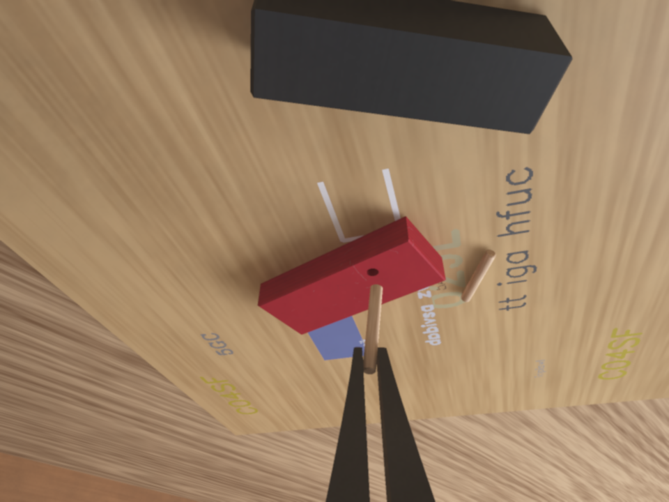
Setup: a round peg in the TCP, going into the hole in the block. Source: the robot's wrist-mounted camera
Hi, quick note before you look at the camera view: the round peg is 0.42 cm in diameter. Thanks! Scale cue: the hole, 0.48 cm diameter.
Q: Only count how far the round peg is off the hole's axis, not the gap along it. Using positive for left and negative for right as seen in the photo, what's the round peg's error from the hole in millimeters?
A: -1.1 mm

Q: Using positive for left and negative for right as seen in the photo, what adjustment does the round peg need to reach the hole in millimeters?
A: +1.1 mm

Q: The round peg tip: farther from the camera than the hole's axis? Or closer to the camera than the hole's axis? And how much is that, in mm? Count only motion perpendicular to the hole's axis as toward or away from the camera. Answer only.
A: 10.4 mm closer

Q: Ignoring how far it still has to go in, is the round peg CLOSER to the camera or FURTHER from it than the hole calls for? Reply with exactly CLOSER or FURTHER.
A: CLOSER
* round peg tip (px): [376, 287]
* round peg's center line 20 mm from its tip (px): [371, 338]
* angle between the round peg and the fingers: 16°
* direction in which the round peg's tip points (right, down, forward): [0.13, -0.75, 0.65]
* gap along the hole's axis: 14.6 mm
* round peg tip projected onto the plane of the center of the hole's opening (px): [374, 254]
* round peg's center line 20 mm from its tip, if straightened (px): [379, 338]
